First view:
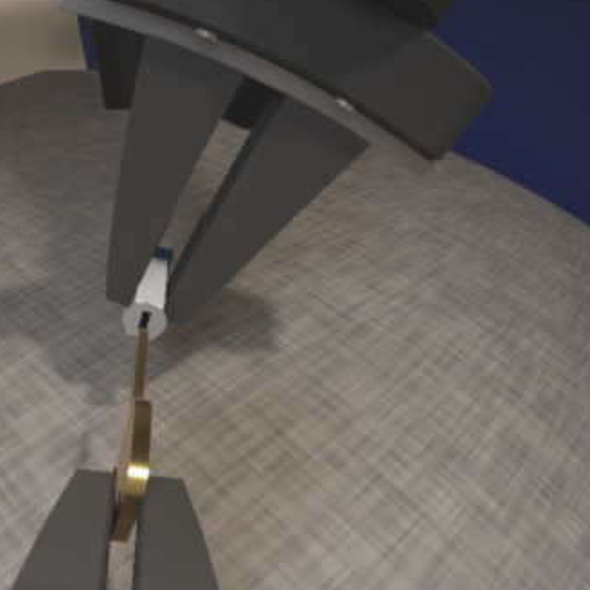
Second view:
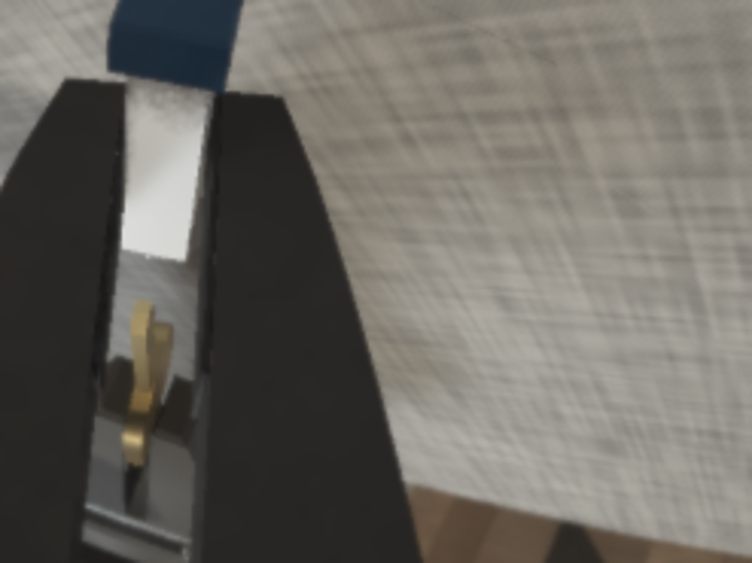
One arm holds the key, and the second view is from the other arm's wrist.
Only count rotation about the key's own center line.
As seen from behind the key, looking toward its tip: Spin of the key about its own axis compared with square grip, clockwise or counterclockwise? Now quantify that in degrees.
clockwise, 7.0°
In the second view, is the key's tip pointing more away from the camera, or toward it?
toward
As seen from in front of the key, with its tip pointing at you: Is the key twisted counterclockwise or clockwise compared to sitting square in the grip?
counterclockwise
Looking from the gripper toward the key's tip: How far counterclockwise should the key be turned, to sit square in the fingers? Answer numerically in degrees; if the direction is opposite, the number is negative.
7.0
